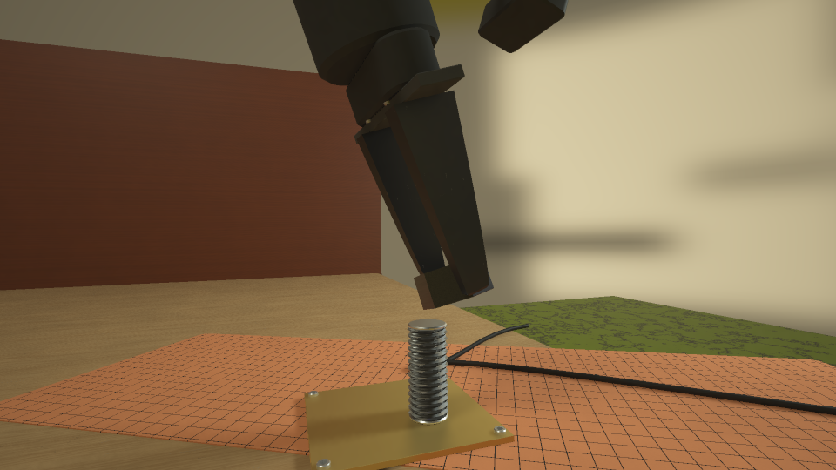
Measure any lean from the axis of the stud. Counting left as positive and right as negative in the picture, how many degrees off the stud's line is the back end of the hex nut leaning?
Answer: 17.2°
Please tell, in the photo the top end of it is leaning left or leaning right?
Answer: left
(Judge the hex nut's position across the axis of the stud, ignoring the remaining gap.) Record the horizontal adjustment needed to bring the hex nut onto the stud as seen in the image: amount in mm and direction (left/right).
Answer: 18.6 mm left
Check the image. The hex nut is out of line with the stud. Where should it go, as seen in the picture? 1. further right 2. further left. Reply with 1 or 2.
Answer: 2
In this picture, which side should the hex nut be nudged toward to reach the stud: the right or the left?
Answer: It should be nudged toward the left.
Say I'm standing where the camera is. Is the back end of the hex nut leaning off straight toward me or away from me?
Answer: Away
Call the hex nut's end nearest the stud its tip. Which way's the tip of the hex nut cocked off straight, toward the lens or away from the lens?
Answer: Toward
